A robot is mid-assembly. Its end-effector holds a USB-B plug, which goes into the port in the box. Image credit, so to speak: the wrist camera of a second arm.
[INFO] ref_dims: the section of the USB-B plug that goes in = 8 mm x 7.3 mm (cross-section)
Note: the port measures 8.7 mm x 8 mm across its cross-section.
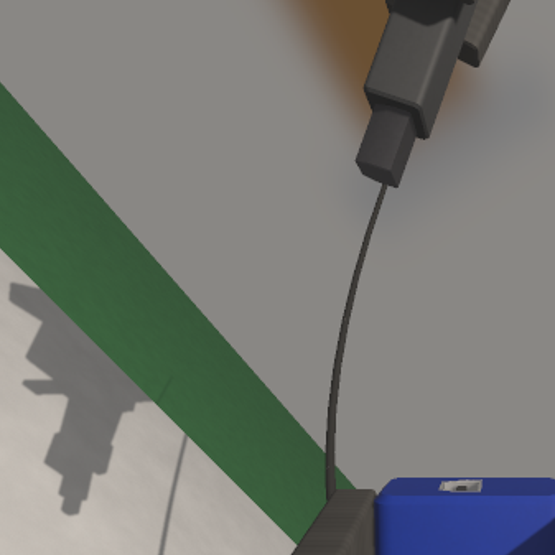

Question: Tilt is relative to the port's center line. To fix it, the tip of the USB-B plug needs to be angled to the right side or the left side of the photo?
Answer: It needs to be angled to the right side.
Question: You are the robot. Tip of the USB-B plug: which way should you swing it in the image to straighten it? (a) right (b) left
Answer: a
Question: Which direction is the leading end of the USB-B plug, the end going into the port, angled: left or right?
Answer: left
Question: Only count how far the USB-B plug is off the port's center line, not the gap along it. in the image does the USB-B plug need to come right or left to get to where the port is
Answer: right
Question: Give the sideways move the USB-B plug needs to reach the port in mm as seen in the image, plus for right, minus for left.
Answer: +17 mm
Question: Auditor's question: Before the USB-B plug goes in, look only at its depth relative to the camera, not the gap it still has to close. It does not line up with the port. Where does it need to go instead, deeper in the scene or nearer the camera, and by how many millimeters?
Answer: Deeper in the scene, 11 mm
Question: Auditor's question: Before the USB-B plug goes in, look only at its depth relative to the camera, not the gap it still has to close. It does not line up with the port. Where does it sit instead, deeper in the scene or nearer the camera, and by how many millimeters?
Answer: Nearer the camera, 11 mm
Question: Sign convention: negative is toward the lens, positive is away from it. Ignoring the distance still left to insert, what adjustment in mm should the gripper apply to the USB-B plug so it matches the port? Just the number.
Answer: 11
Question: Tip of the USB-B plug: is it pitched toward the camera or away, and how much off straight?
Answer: Toward, 5°
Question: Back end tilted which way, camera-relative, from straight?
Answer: Away from the camera.
